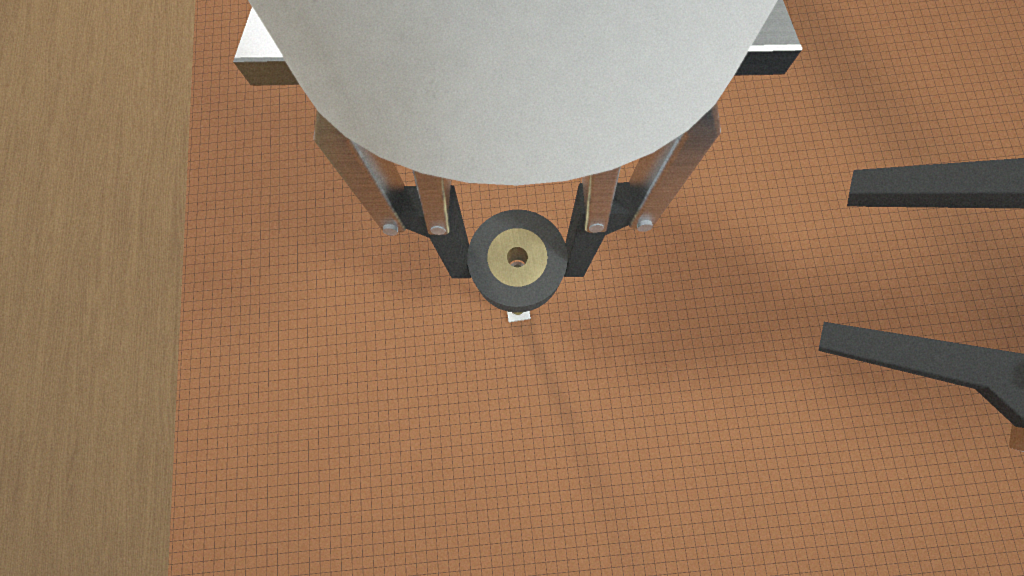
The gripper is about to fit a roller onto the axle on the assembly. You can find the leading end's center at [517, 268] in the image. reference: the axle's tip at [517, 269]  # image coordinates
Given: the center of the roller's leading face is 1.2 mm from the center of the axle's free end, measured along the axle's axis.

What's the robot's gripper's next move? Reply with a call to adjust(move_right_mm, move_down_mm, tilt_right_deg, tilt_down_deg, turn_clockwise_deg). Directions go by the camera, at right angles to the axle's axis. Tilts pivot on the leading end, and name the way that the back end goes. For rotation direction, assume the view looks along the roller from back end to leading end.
adjust(0.0, 0.0, 0, 0, 0)
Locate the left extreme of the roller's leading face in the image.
[473, 269]
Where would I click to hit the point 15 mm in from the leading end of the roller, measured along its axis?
[517, 260]
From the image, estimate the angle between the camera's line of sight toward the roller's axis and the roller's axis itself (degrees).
13
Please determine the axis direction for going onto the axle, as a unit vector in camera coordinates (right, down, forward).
[0.02, 0.17, 0.98]
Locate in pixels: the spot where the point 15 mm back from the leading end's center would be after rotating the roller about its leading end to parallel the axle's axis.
[517, 260]
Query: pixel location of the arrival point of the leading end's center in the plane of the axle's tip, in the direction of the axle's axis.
[517, 269]
